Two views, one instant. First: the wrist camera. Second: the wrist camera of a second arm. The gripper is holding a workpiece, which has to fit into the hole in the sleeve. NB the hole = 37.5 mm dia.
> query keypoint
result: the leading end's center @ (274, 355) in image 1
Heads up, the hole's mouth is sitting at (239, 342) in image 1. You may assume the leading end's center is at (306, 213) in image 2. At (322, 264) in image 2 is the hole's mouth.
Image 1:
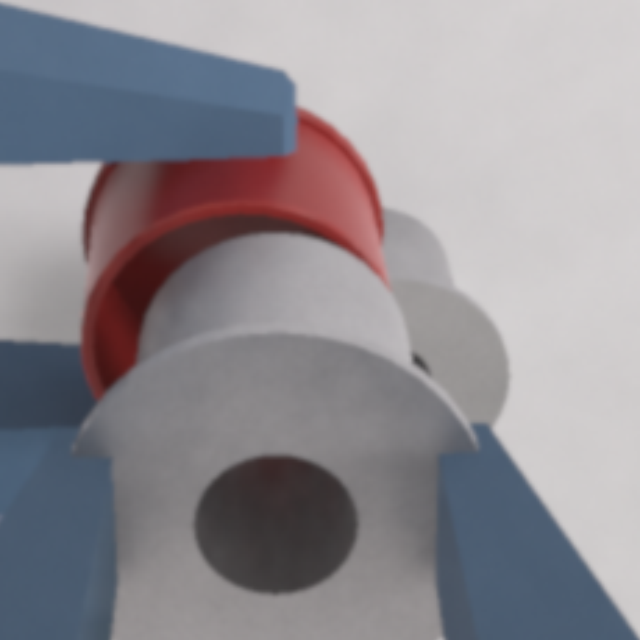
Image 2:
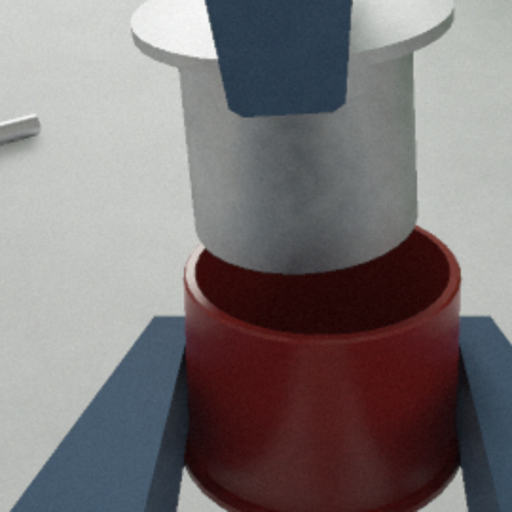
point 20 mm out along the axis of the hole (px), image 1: (245, 443)
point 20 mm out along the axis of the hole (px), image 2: (322, 137)
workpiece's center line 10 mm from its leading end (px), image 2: (302, 152)
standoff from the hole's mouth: 6.3 mm
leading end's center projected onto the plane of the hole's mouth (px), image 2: (306, 251)
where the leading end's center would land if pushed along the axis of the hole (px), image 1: (271, 326)
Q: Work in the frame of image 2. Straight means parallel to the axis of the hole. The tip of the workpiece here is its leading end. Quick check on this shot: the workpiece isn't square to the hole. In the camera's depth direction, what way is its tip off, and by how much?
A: Away from the camera, 3°
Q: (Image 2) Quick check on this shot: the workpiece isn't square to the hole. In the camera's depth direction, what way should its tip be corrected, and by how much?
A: Toward the camera, 3°
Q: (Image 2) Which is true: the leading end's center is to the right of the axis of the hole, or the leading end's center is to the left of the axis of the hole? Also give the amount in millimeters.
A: left, 2.3 mm
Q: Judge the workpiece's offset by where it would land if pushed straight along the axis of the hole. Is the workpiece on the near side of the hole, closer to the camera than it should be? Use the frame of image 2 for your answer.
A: No
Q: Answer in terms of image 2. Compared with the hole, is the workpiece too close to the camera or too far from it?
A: Too far
